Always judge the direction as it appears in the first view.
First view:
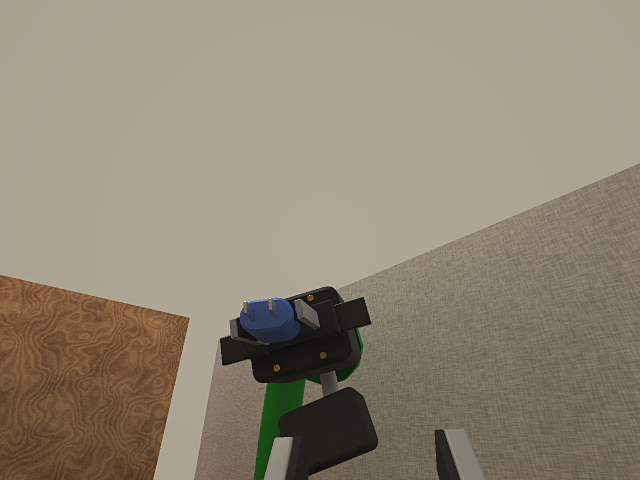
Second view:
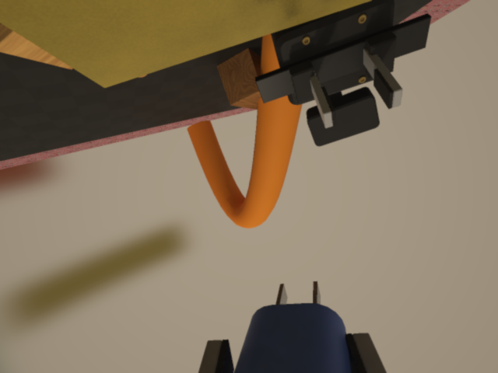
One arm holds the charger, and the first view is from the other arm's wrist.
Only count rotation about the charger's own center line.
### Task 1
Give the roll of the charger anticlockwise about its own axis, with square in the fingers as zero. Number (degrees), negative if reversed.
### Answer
-7
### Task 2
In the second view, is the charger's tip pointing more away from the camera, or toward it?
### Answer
away
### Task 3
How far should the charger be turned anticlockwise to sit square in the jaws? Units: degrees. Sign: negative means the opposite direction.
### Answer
7
